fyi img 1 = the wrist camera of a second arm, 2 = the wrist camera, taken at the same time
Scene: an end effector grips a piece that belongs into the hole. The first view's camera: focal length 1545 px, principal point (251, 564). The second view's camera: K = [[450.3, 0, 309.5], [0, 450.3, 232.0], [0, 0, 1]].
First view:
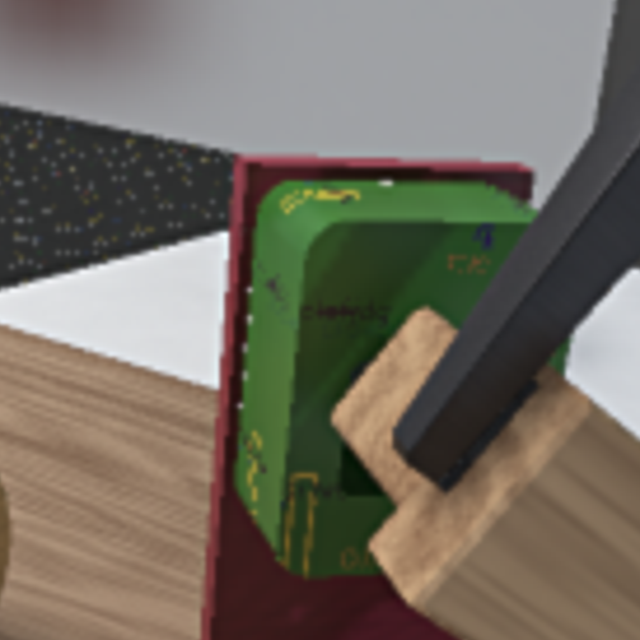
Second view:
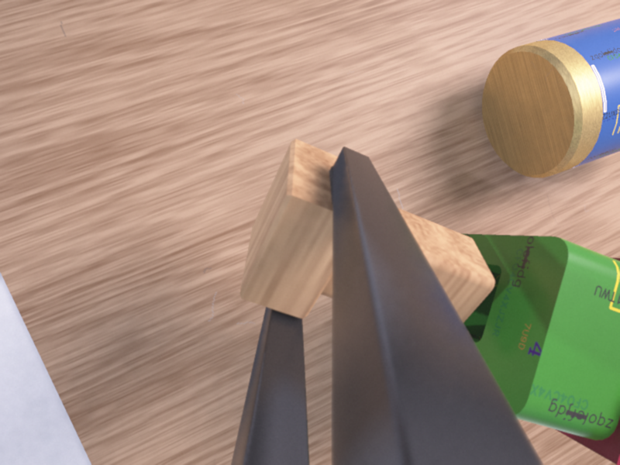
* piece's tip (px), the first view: (426, 402)
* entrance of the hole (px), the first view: (412, 428)
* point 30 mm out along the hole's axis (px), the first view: (479, 496)
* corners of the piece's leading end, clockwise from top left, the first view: (422, 302), (525, 385), (430, 496), (326, 420)
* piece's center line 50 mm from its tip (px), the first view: (546, 527)
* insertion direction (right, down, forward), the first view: [-0.26, -0.44, 0.86]
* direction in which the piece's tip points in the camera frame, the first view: [-0.23, -0.44, 0.87]
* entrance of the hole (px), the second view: (468, 298)
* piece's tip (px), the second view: (458, 286)
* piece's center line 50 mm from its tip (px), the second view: (313, 231)
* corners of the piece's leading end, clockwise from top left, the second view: (470, 234), (497, 284), (446, 341), (428, 288)
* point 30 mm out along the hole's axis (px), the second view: (389, 272)
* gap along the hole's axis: 10 mm
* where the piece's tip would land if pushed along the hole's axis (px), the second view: (485, 295)
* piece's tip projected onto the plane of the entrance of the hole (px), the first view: (406, 382)
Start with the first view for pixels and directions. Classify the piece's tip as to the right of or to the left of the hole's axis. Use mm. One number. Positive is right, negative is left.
-2
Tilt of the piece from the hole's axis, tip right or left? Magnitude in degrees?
right, 2°
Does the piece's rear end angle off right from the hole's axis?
no
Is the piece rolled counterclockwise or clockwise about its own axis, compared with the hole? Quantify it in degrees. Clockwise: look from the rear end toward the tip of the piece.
clockwise, 35°
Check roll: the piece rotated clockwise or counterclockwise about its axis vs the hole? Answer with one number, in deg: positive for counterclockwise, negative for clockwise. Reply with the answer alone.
-35
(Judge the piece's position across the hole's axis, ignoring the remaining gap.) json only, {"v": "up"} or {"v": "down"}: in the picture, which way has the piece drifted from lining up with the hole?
{"v": "up"}
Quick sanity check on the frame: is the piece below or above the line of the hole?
Above
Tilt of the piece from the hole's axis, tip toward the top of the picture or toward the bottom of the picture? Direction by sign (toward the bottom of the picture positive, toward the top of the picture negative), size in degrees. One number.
0
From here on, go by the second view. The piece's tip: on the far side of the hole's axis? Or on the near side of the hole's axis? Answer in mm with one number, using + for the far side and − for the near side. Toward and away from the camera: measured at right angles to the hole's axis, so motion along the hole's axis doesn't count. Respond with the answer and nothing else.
-8
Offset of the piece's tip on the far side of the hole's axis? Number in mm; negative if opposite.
-8
